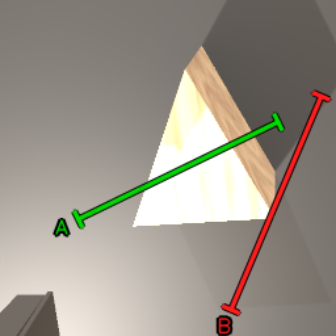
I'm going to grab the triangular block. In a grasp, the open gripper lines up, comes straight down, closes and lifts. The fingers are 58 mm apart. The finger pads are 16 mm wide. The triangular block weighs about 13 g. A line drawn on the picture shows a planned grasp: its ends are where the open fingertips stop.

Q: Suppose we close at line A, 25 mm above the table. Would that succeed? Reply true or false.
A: true
